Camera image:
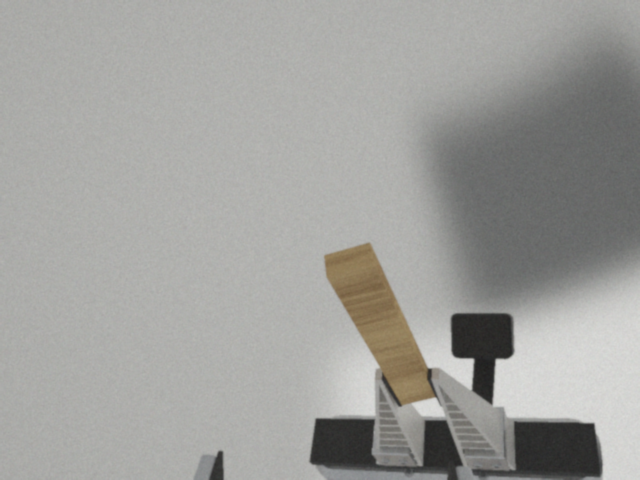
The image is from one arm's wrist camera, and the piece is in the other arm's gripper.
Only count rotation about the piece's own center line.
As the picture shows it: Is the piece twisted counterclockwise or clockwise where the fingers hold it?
counterclockwise

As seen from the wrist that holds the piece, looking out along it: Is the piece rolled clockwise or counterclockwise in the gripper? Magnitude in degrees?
14° clockwise

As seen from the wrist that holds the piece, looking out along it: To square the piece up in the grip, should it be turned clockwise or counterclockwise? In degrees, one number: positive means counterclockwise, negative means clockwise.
+14

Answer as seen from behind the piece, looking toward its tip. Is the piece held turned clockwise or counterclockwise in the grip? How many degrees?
14° clockwise
